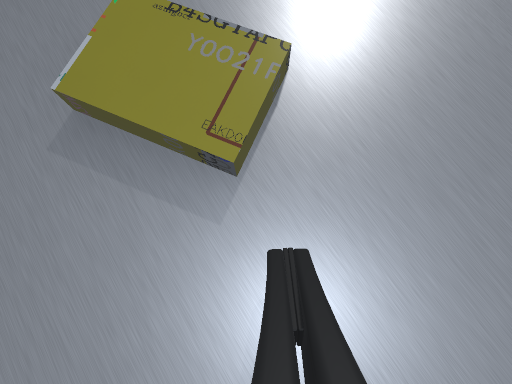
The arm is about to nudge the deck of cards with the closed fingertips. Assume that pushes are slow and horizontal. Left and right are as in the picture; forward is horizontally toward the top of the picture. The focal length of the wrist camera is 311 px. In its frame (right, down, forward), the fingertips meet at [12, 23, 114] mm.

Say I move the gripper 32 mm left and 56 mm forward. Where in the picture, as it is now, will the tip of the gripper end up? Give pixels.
[206, 119]

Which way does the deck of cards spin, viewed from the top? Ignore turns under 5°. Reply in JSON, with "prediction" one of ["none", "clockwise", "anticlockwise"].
{"prediction": "none"}
